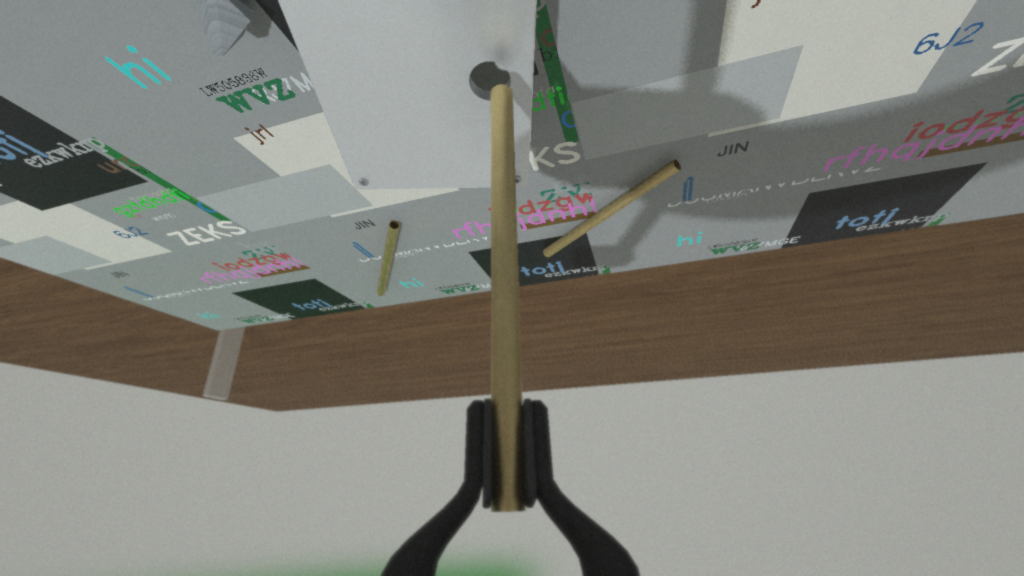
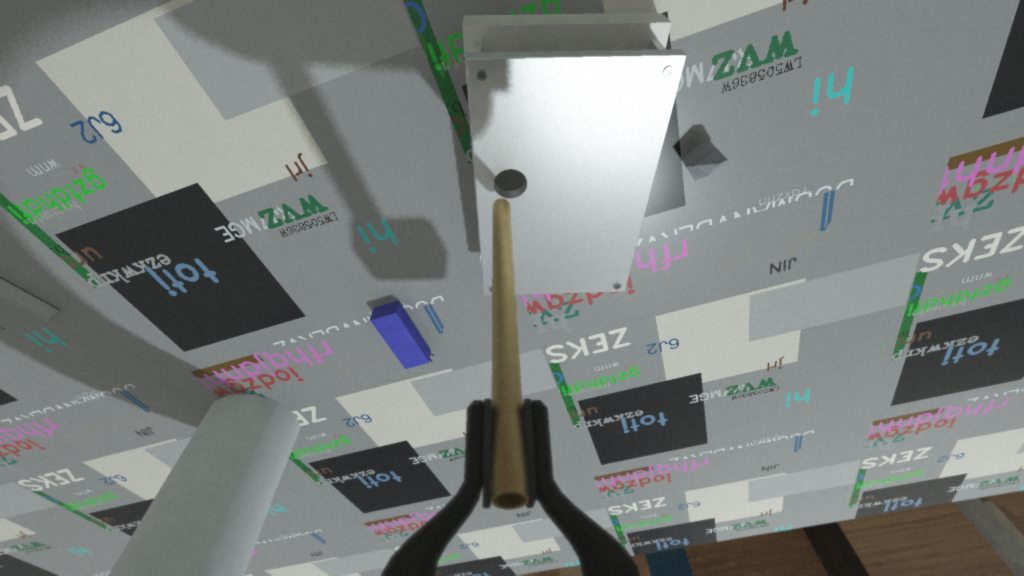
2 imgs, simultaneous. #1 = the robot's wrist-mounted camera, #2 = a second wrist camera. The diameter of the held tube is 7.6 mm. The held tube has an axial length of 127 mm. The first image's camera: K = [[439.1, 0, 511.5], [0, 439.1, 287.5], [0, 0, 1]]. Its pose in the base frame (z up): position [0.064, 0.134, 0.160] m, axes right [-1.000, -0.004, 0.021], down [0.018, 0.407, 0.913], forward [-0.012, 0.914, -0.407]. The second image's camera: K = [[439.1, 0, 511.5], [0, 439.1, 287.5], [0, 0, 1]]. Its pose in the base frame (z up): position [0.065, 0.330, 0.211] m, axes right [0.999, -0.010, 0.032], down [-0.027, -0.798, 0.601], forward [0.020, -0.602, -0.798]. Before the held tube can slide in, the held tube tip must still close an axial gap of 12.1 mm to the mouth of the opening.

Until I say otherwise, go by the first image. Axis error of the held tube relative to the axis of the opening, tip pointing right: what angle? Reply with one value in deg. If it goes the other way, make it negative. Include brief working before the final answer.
Tip at (501, 93)
50 mm back along its center line: (503, 216)
If it were straight, that would be at (503, 200)
The difference has a component of 0.7 px right
At about 3.49 px/mm, that's 0.7 / 3.49 = 0.2 mm
Its back end leans asin(0.2 / 50) = 0° that way
Answer: 0

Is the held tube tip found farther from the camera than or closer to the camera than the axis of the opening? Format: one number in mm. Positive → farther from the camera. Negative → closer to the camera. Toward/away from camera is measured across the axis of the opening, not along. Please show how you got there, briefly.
The first image: tip at (501, 93), opening at (489, 81)
The second image: tip at (501, 206), opening at (510, 184)
Let g be the gap along the axis, d the offset away from the first image's camera, and s the offset to the right in the first image
s ≈ 4.2 mm
In the first image it looks 3.6 mm out along the axis: 0.53 g + 0.85 d - 0.02 s = 3.6
In the second image it looks 9.0 mm out along the axis: 0.54 g - 0.84 d - 0.06 s = 9.0
Solving: g = 12.1 mm, d = -3.2 mm
Answer: -3.2

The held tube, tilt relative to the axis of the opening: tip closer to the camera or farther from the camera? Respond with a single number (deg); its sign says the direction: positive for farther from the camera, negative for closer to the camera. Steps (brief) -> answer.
If it were straight, the held tube would be seen about 33° from end-on
It's seen about 41° from end-on
Its back end leans 41 - 33 = 8° farther from the camera, so its tip points closer to the camera
Answer: -8
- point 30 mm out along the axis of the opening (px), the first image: (489, 135)
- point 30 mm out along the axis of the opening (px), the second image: (512, 226)
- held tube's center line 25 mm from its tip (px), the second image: (502, 236)
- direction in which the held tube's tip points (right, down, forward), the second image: [-0.03, -0.62, 0.79]
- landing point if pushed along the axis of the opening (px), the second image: (500, 190)
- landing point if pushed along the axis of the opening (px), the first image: (501, 73)
